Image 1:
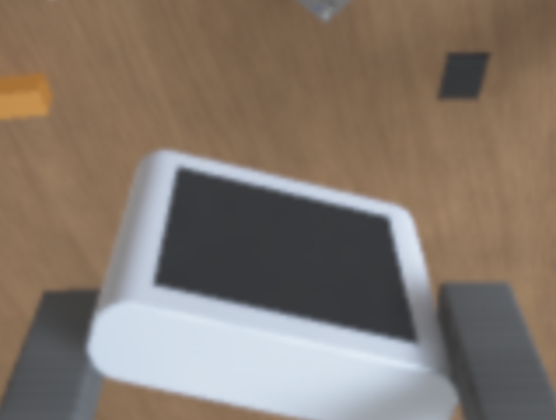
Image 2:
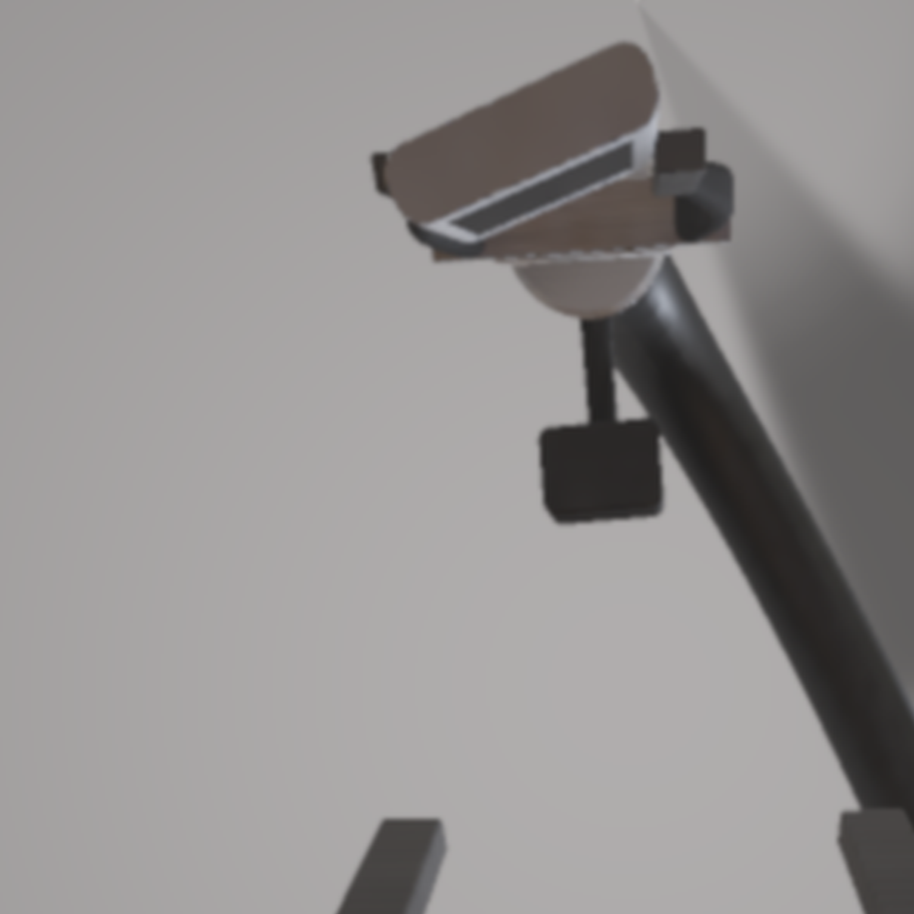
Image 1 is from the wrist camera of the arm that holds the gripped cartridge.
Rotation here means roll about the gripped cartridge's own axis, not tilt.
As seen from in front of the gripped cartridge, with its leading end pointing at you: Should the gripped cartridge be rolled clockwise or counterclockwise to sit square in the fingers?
Clockwise
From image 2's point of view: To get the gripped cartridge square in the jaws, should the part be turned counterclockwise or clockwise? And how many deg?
17 degrees clockwise
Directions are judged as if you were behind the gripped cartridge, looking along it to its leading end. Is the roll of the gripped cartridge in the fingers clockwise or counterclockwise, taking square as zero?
Clockwise
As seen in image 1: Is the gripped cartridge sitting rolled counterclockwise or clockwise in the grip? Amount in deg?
17 degrees clockwise
